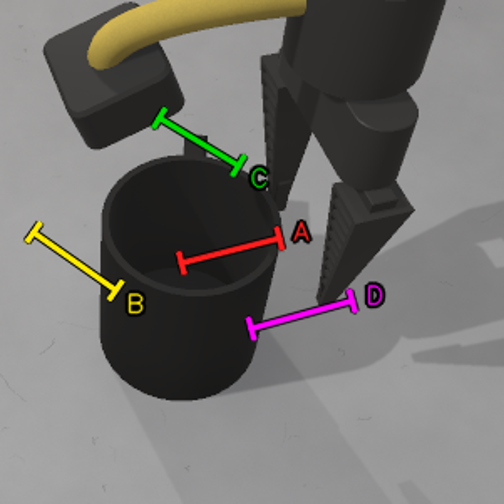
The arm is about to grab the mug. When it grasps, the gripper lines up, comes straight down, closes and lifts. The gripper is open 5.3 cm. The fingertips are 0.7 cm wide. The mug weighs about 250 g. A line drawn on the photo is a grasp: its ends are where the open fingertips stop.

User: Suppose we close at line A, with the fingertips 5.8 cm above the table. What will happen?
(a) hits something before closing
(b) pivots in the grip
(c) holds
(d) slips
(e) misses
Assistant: c
